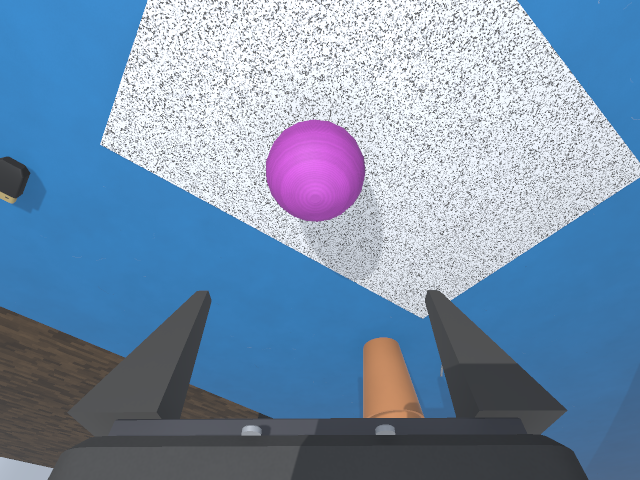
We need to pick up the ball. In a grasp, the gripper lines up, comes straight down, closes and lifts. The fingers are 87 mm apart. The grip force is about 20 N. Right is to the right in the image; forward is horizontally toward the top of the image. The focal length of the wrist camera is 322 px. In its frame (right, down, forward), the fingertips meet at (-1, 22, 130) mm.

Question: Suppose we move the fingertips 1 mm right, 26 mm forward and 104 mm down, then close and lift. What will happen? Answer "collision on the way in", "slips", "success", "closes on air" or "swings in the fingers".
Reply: closes on air

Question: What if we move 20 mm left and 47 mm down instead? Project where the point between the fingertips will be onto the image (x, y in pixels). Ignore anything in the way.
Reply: (280, 225)

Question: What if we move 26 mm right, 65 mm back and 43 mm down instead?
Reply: (359, 310)

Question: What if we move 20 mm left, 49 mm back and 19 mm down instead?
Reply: (282, 327)

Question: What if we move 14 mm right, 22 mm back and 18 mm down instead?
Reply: (346, 297)

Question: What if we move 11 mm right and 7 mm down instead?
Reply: (344, 282)

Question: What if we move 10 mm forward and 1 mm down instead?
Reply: (318, 275)

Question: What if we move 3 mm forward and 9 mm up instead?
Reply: (318, 307)

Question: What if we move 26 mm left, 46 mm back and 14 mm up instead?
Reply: (262, 384)
